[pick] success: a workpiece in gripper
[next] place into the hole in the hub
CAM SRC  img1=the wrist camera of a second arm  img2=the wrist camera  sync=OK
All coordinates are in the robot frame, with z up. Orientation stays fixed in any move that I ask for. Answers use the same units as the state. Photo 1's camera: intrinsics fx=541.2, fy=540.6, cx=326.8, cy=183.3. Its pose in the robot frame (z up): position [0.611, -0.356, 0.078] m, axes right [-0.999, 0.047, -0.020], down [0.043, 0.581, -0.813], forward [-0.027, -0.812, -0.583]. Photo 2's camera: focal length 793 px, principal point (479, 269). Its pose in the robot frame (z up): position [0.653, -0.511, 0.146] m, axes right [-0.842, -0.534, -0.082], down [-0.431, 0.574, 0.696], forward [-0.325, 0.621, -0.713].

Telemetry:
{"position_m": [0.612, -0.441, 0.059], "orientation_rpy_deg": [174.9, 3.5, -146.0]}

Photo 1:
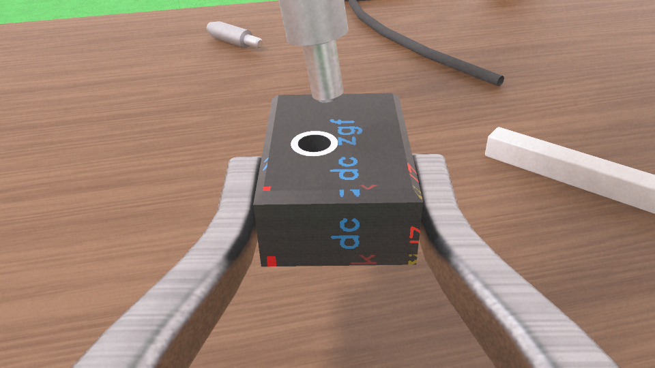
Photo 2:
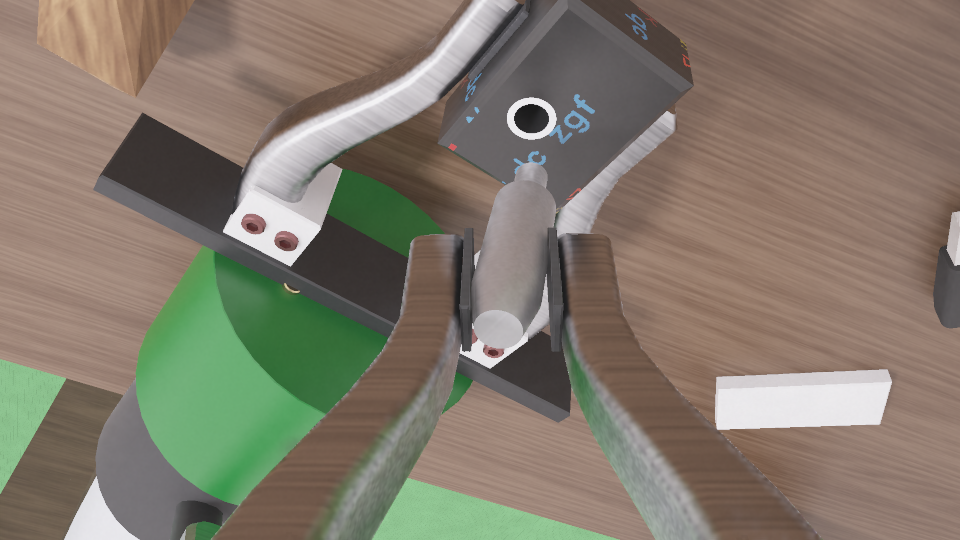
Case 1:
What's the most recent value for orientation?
[174.9, 3.5, -146.0]
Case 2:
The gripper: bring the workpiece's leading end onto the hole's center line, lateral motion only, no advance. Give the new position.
[0.615, -0.444, 0.059]
